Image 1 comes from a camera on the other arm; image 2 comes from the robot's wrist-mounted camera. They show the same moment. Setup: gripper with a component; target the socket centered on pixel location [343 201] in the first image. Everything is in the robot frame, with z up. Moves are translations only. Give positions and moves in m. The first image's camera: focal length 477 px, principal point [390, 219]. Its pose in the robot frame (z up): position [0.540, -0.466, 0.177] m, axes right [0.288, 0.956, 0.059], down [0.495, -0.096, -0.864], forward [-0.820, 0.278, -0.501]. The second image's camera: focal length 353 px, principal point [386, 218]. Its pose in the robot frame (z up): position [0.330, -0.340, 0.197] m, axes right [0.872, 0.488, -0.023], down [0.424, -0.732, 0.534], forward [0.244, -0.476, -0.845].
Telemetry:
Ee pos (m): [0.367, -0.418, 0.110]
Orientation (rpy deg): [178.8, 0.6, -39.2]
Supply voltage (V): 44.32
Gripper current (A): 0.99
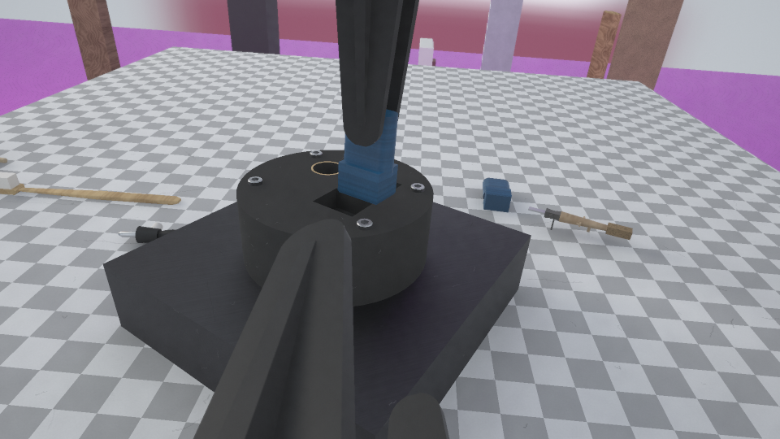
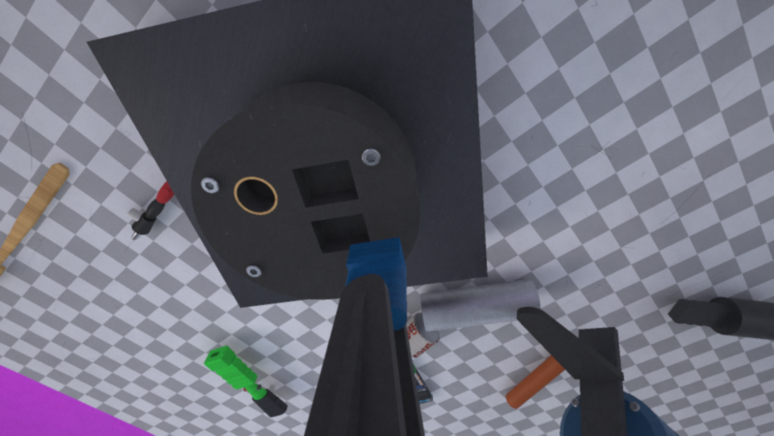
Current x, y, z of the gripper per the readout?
[0.367, -0.418, 0.110]
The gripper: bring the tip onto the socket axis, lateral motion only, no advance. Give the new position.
[0.352, -0.424, 0.110]
